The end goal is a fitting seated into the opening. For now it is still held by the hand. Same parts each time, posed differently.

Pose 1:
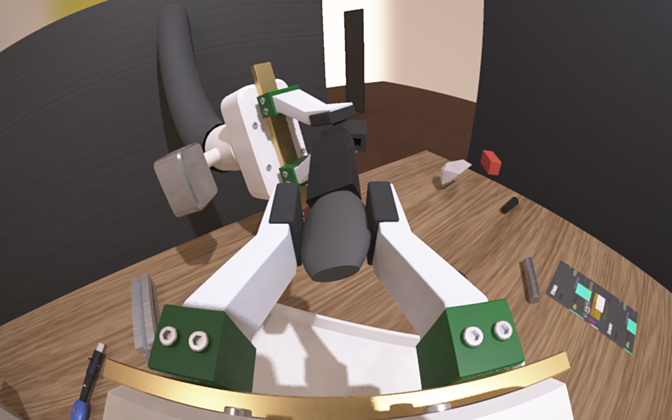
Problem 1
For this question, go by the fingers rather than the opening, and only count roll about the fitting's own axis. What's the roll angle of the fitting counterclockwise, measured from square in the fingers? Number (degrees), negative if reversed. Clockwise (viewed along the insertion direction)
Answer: 24.7
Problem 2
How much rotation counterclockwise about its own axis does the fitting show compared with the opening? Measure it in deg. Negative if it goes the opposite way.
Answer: 24.7
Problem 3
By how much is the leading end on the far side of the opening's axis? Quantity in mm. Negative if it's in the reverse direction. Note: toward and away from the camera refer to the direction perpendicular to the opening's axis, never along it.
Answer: -6.0
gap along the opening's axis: 2.5 mm

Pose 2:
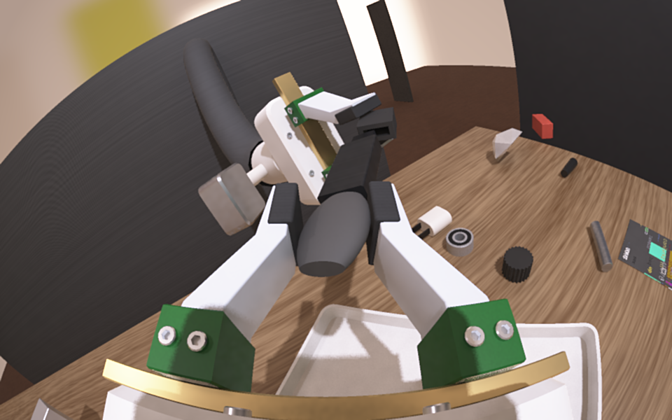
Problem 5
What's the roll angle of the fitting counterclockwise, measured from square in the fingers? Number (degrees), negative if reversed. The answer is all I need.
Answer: 26.3
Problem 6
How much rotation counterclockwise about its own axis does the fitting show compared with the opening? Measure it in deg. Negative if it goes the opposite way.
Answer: 9.4
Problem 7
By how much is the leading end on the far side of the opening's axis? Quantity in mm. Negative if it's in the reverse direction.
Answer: 2.7
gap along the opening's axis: 1.8 mm

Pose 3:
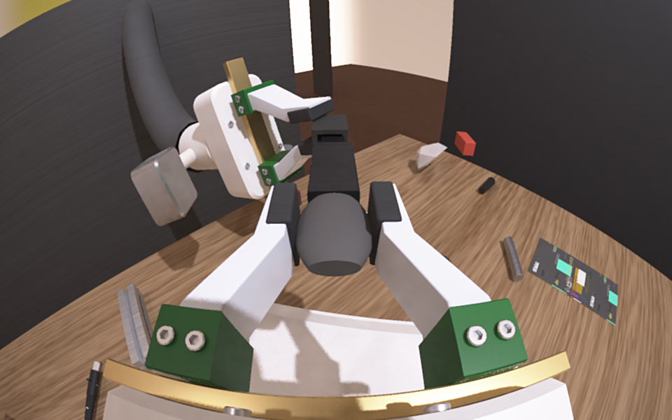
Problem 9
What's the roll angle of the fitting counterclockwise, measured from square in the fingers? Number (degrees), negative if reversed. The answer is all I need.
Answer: 0.0
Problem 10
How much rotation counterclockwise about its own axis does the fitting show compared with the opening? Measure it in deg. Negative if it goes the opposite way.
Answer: 0.7
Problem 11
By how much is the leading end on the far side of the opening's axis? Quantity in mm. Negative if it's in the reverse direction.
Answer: 0.5
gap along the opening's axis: 0.2 mm

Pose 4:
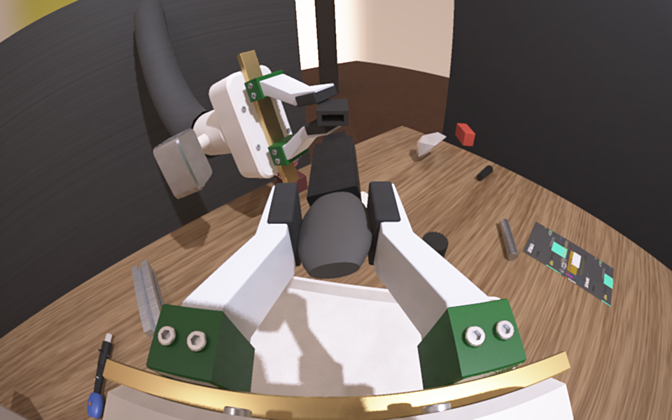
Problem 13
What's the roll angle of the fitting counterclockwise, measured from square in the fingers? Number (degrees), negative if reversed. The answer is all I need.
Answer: 15.9
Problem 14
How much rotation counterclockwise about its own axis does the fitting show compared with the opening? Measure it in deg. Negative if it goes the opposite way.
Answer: 15.9
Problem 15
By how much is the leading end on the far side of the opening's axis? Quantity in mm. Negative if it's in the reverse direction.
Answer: 0.1
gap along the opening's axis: 25.3 mm

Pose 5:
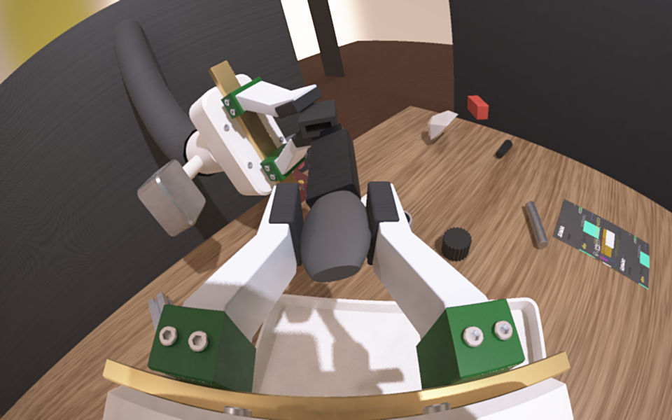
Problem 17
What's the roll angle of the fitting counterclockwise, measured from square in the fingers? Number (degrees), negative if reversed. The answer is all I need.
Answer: 24.1
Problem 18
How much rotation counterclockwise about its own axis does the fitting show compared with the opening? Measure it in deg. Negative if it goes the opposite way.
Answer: 14.9
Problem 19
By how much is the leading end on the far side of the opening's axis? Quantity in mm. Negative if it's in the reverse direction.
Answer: 0.8
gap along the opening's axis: 0.2 mm

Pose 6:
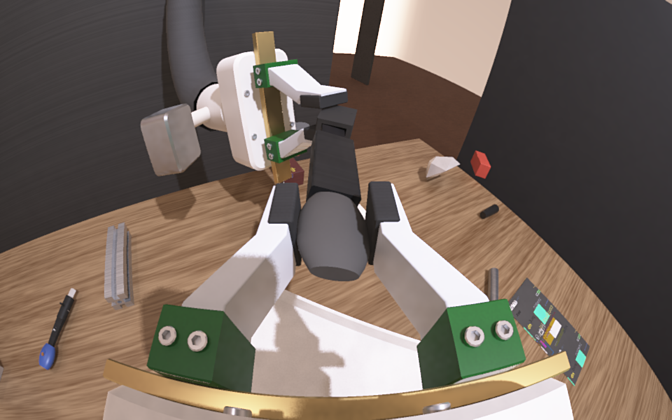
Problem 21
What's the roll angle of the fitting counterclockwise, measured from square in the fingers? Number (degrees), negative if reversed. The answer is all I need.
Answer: -19.7
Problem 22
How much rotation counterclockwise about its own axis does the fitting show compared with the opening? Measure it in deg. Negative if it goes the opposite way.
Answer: -9.8
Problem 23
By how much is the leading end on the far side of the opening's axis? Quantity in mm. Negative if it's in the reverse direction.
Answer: -1.8
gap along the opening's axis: 3.4 mm

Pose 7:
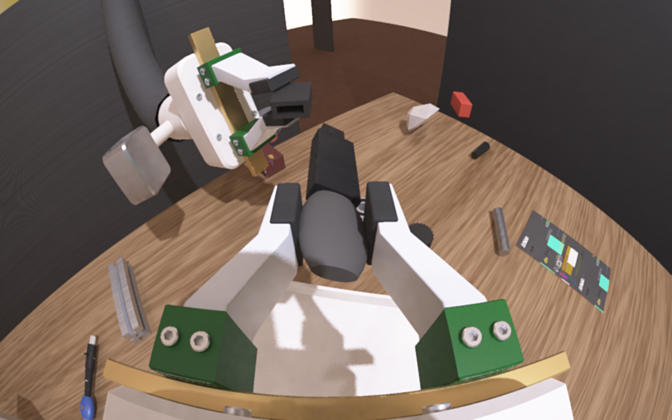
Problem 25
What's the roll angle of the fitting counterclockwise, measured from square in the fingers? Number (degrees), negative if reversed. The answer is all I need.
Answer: -28.3
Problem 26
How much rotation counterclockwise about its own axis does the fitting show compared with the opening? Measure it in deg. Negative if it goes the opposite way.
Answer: -28.3
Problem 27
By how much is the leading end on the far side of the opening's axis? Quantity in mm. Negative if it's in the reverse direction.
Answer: 9.2
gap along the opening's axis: 0.5 mm

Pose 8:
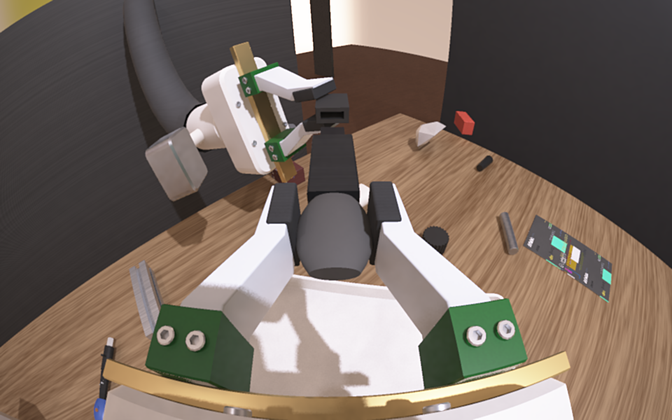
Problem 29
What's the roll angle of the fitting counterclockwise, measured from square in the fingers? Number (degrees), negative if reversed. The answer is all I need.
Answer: 0.0
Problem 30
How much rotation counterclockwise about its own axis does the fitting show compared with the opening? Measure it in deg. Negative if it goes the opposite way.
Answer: 0.0
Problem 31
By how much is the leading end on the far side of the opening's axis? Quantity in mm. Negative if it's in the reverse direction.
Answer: 0.0
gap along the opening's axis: 18.5 mm
